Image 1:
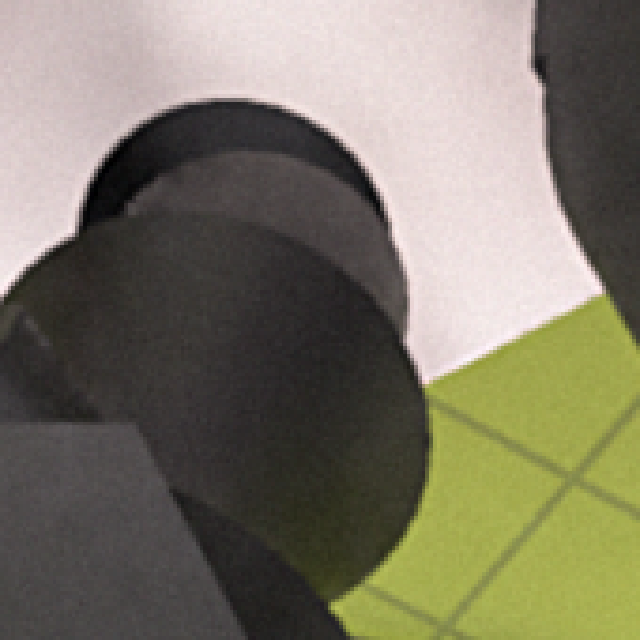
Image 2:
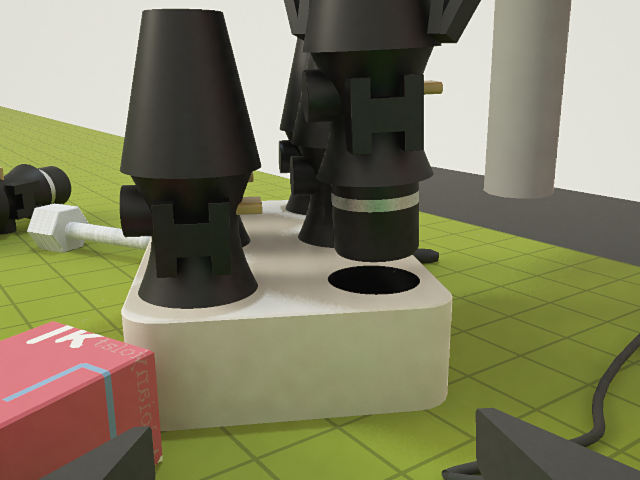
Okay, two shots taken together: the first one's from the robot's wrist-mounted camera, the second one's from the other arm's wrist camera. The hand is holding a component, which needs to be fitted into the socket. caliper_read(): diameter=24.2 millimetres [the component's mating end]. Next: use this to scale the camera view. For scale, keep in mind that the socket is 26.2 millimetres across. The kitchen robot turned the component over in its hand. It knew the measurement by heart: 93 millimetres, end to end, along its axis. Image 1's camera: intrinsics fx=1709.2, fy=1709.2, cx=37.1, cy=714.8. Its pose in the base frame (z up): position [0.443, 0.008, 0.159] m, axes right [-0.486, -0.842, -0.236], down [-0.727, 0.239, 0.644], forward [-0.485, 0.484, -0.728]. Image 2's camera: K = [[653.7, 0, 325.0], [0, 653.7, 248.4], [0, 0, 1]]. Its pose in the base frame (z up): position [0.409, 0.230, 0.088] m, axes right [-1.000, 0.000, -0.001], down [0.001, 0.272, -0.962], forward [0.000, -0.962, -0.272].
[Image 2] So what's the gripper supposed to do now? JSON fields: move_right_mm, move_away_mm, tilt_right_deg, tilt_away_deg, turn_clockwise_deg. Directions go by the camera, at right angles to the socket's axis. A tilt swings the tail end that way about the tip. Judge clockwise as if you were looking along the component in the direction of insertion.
{"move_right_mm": -0.6, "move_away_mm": -3.1, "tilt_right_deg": 2, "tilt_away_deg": 2, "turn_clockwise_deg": 0}
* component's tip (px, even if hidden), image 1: x=254, y=297
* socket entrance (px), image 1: x=231, y=256
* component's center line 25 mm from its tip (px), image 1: x=182, y=461
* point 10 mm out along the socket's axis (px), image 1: x=211, y=314
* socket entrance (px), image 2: x=373, y=279
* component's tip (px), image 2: x=376, y=249
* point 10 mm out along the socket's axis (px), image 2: x=374, y=245
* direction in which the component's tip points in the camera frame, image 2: [0.05, 0.95, 0.30]
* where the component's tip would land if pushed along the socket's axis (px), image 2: x=375, y=275
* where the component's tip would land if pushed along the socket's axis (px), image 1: x=268, y=251
